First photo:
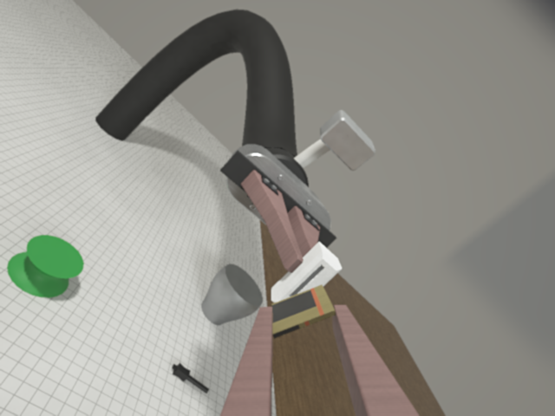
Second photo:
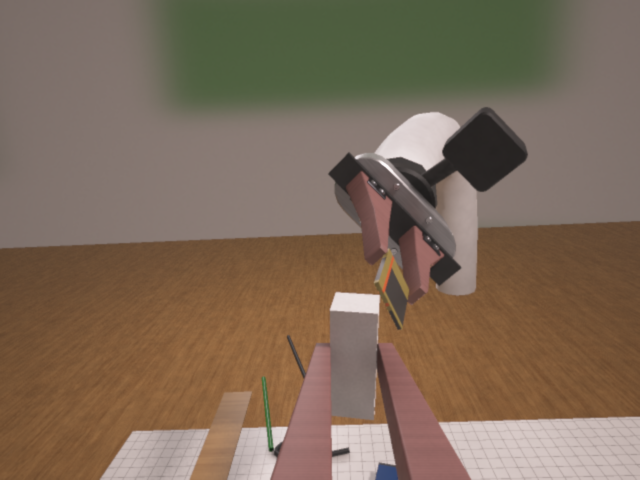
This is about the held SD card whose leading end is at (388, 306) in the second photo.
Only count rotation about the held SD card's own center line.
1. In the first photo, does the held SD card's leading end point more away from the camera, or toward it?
away

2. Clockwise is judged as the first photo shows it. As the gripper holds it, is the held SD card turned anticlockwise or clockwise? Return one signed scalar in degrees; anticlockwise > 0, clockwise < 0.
+20.1

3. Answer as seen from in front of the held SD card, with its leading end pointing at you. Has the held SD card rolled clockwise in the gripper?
yes

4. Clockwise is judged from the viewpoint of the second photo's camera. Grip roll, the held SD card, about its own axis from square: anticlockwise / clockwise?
clockwise
